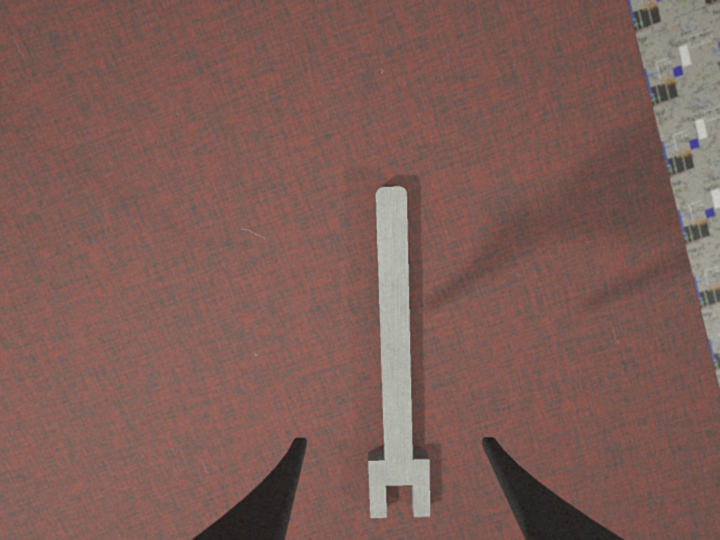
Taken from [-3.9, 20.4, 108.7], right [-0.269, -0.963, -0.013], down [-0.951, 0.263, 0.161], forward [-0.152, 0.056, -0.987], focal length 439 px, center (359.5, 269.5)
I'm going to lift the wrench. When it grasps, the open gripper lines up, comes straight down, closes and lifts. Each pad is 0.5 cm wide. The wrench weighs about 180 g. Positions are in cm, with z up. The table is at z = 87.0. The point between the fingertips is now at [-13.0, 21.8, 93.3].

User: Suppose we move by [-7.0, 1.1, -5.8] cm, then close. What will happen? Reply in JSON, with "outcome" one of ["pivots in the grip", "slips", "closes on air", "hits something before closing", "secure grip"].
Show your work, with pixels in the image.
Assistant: Open fingertips: [339, 504] and [463, 504]
Their height above the table: 0.5 cm
Way in: clear.
The fingers overlap it by 0.4 cm from their tips.
Width at the pads: 3.1 cm
Once gripped, the pads press on it head-on.
Weight: about 180 g
Center of mass: [395, 374], 7.3 cm horizontally from the middle of where it's gripped
The pads can hold that.
Answer: {"outcome": "secure grip"}

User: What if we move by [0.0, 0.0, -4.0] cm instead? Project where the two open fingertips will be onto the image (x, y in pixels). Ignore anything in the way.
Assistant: [318, 395] and [459, 395]

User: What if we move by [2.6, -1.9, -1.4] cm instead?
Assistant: [337, 354] and [504, 353]
